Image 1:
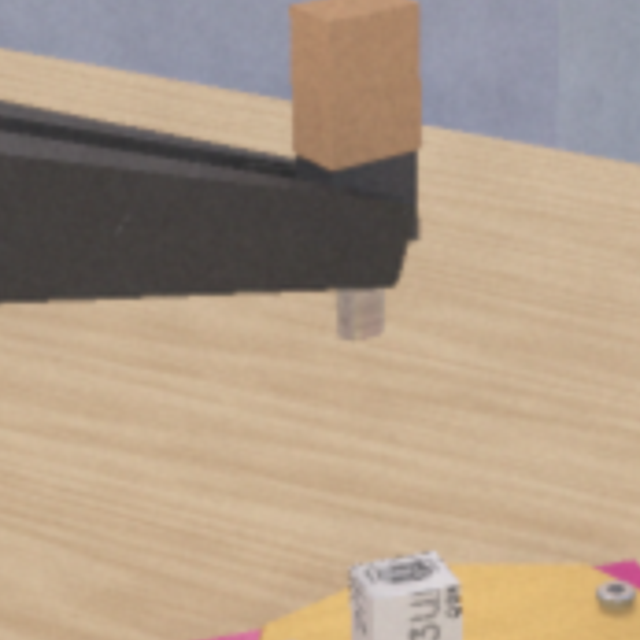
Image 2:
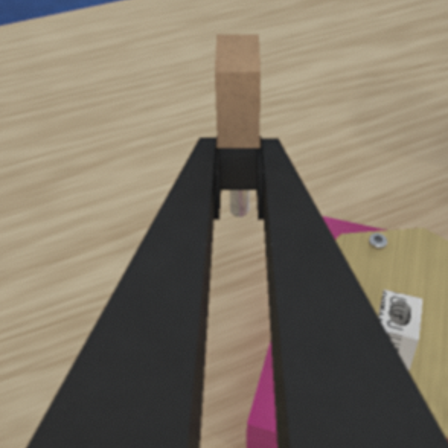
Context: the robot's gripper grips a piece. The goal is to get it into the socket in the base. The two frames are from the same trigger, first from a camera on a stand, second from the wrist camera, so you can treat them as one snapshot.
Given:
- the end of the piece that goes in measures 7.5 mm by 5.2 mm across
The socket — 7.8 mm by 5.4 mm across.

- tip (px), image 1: (360, 333)
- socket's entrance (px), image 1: (404, 573)
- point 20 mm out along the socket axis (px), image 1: (402, 439)
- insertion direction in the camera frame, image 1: [0.01, 0.91, 0.41]
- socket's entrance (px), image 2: (400, 312)
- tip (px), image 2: (239, 207)
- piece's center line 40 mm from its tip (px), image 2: (238, 88)
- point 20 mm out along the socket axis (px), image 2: (413, 263)
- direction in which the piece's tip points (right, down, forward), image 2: [0.02, 0.79, 0.61]
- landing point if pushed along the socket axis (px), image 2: (239, 243)
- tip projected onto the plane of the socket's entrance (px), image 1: (363, 426)
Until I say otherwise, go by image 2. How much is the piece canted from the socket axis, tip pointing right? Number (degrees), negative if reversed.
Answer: 1
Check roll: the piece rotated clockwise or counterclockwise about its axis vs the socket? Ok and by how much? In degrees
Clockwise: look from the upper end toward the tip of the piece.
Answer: counterclockwise, 16°
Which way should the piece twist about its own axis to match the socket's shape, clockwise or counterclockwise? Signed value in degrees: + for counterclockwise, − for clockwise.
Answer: -16
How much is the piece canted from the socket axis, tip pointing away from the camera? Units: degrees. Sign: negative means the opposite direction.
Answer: -1
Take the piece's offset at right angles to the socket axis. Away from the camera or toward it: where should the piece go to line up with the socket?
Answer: Toward it
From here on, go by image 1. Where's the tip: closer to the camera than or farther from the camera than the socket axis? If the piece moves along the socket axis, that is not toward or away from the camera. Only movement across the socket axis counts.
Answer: farther
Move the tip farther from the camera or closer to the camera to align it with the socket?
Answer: closer
